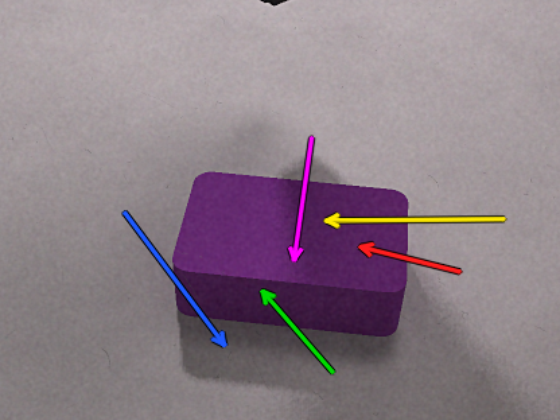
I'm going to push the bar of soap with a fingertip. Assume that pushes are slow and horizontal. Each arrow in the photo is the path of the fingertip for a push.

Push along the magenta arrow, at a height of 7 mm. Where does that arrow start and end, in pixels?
From [311, 138] to [294, 259]

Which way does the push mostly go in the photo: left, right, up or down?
down

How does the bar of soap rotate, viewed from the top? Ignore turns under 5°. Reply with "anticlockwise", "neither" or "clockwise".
neither
